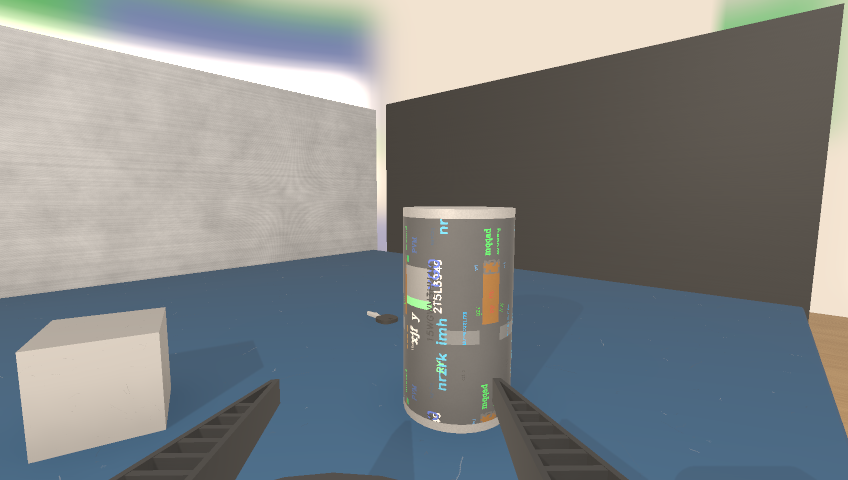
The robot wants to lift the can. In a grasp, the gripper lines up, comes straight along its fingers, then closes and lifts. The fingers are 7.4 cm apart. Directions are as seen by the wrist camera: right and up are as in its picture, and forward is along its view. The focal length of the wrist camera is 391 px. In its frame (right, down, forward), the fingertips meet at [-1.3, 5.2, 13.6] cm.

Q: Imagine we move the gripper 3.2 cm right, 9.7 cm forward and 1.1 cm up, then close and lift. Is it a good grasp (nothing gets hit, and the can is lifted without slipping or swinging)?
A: Yes.

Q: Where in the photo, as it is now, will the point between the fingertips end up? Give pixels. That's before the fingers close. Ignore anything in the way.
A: [456, 310]

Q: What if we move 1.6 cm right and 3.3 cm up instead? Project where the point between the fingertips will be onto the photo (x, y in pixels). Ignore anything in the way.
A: [431, 297]

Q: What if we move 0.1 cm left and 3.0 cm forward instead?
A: [390, 364]

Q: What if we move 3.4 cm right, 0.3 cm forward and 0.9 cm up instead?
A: [483, 362]

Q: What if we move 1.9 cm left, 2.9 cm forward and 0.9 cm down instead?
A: [347, 385]

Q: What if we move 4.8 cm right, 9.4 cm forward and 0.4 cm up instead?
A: [482, 323]

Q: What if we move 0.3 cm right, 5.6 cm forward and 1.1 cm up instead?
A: [404, 324]

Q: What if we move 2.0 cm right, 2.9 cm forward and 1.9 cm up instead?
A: [440, 318]
